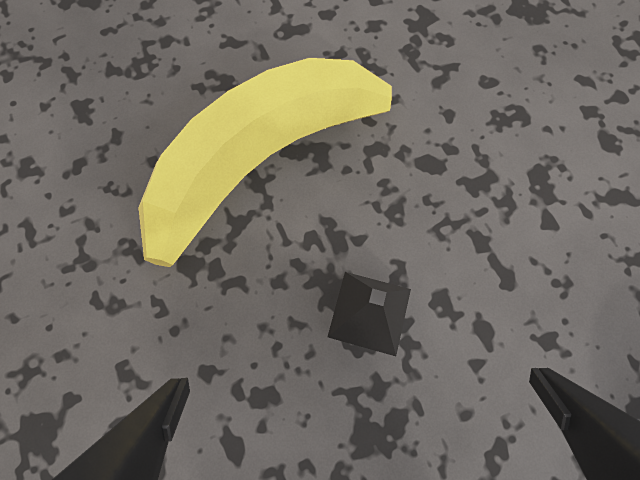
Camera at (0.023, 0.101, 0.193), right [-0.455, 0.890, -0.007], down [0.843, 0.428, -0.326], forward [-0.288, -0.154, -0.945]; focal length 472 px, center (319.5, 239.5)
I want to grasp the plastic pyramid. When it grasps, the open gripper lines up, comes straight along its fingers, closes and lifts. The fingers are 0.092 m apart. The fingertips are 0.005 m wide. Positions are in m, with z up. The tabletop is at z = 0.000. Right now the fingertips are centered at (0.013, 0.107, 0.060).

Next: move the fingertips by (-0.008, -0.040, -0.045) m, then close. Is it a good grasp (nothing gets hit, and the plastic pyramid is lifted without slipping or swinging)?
No.

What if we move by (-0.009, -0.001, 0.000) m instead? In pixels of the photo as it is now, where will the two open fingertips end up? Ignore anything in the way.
(203, 352) and (536, 342)

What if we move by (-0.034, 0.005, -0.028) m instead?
(276, 303) and (542, 296)

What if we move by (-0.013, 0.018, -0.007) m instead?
(275, 371) and (594, 362)

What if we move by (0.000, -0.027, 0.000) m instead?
(106, 337) and (435, 328)
